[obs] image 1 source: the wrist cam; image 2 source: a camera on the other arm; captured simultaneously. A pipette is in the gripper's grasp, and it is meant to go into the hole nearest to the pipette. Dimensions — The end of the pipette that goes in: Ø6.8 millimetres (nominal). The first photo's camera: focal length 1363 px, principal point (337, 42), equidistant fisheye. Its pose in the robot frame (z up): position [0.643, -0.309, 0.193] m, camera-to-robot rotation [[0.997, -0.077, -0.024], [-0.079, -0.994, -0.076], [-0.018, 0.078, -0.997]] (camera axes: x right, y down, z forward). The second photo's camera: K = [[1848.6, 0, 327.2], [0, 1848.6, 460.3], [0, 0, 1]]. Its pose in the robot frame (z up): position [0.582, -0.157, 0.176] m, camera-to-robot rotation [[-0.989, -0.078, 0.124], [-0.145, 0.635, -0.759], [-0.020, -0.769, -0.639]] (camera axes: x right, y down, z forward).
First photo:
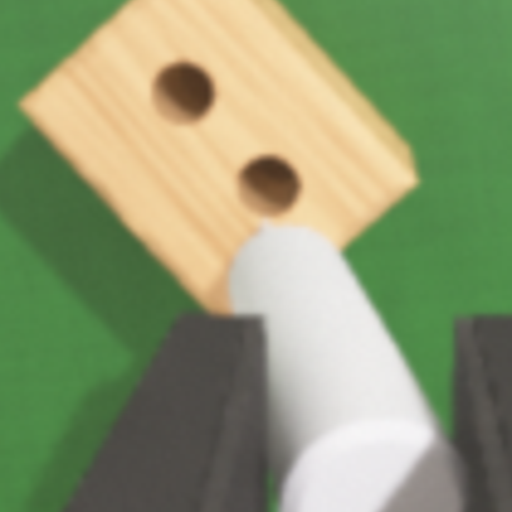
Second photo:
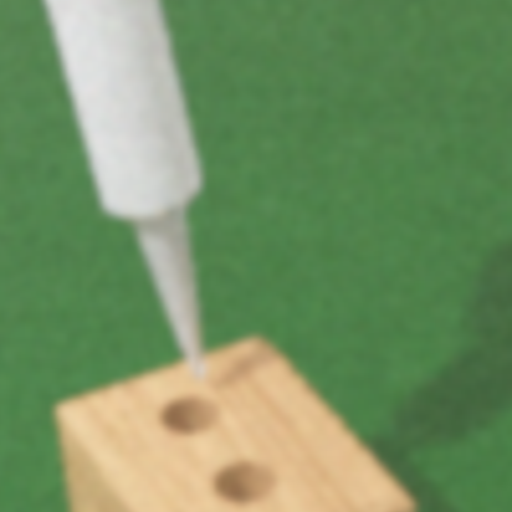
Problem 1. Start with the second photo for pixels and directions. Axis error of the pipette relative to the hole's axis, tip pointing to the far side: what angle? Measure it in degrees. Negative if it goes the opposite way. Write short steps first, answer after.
If it were straight, the pipette would be seen about 53° from end-on
It's seen about 56° from end-on
Its tail end leans 56 - 53 = 3° to the far side, so its tip points to the near side
Answer: -3
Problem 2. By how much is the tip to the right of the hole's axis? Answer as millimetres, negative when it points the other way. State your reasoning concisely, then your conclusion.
Tip at (199, 375), hole at (190, 414)
Gap along the axis ≈ 3.2 mm
Pushed straight in, it lands at (201, 394)
Its miss has a component of 12.4 px right
Scale that way ≈ 7.77 px/mm
Offset = 12.4 / 7.77 = 1.6 mm
Answer: 1.6
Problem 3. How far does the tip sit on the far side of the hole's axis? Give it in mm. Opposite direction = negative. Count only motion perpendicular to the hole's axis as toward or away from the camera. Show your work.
Tip at (199, 375), hole at (190, 414)
Gap along the axis ≈ 3.2 mm
Pushed straight in, it lands at (201, 394)
Its miss has a component of 19.1 px to the far side
Scale that way ≈ 4.75 px/mm
Offset = 19.1 / 4.75 = 4.0 mm
Answer: 4.0
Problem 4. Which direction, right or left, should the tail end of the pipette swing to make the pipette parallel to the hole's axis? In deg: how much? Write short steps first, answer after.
Tip at (199, 375)
30 mm back along its center line: (147, 171)
If it were straight, that would be at (183, 172)
The difference has a component of 36.1 px left
At about 8.45 px/mm, that's 36.1 / 8.45 = 4.3 mm
Its tail end leans asin(4.3 / 30) = 8° that way, so its tip points right
Answer: 8° right
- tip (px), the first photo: (265, 225)
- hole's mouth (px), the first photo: (268, 186)
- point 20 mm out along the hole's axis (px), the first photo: (255, 219)
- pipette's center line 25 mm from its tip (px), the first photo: (285, 276)
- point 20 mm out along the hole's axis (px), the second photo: (179, 285)
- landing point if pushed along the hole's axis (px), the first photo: (267, 220)
